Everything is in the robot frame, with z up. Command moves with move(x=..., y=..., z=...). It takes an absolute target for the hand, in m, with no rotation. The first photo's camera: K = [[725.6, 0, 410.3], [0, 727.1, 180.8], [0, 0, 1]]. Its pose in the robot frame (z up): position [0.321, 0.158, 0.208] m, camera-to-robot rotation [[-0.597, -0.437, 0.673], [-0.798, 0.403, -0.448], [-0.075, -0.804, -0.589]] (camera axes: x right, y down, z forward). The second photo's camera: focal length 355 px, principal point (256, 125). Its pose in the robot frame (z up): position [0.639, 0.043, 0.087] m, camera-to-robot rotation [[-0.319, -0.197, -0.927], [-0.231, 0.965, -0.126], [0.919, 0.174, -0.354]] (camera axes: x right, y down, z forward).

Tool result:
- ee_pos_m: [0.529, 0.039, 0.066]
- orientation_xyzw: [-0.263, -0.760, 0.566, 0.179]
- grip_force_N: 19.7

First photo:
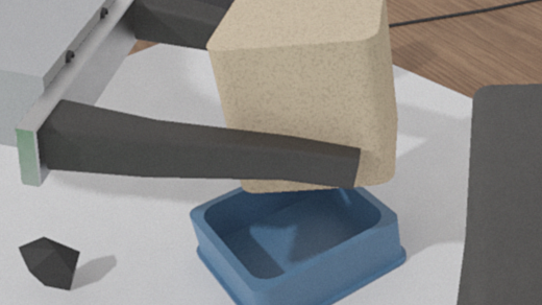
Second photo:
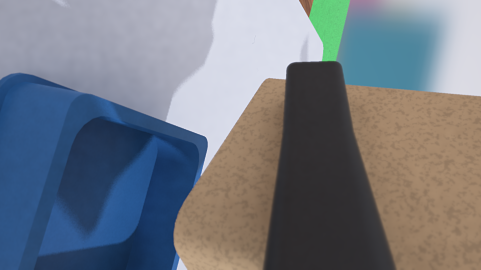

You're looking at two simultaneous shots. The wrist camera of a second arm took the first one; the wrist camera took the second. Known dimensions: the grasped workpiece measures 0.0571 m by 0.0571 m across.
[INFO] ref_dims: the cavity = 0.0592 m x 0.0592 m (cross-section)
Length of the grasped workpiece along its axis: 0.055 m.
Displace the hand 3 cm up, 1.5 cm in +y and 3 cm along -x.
move(x=0.499, y=0.054, z=0.096)
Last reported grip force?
19.7 N
